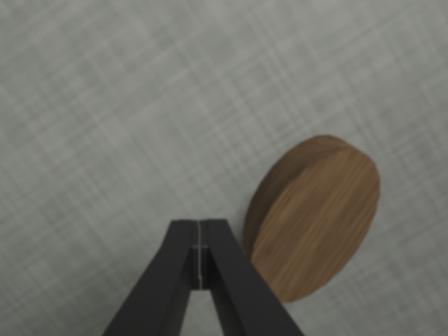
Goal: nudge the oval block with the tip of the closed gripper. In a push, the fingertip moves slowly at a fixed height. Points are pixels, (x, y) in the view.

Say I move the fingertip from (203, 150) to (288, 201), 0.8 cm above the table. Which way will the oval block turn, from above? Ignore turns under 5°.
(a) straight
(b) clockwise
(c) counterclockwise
a
